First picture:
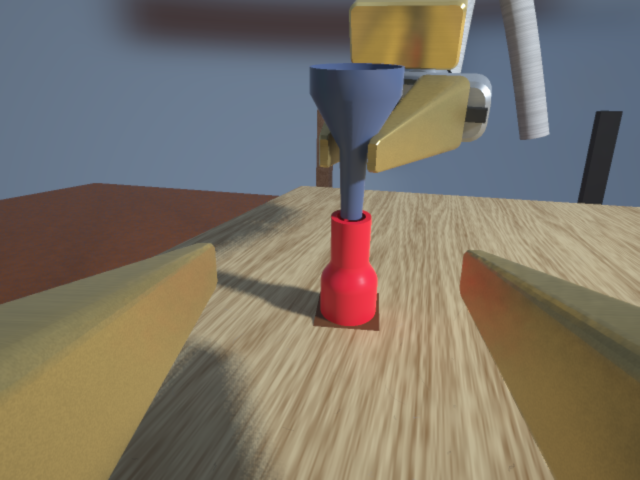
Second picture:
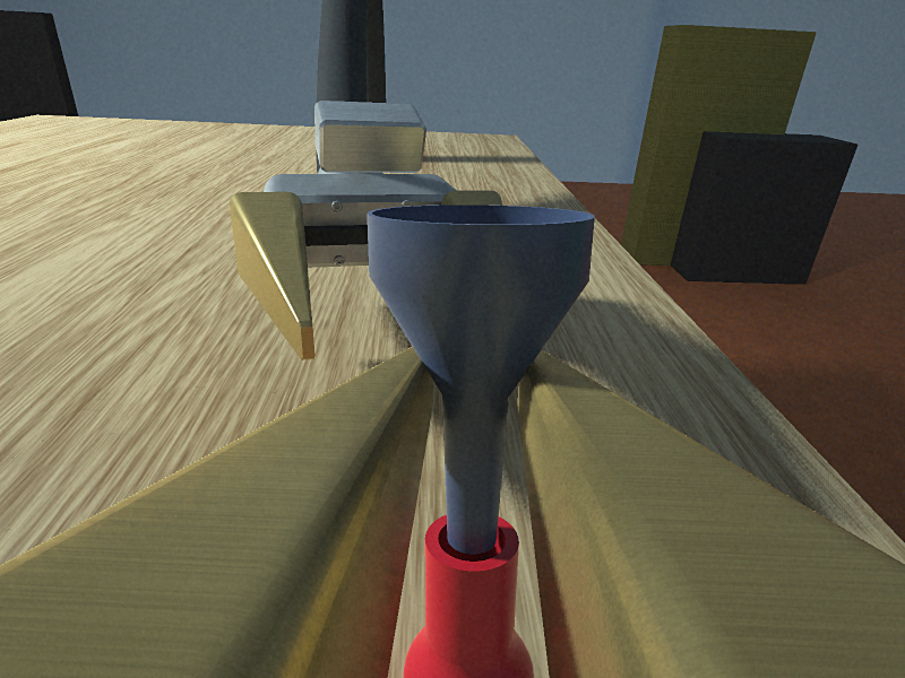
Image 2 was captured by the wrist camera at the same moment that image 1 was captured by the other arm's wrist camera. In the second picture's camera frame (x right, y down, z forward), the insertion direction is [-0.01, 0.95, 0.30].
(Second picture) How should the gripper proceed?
It's lined up and straight, so slide it straight in.
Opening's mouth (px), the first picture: [351, 216]
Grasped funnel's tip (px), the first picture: [351, 215]
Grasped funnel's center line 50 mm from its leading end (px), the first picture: [355, 101]
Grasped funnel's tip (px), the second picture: [471, 537]
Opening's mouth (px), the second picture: [471, 538]
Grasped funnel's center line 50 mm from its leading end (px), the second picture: [478, 291]
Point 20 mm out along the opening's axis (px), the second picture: [474, 448]
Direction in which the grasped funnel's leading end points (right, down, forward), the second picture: [-0.01, 0.95, 0.30]
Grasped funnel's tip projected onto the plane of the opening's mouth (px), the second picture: [471, 538]
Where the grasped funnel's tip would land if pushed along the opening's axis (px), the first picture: [351, 216]
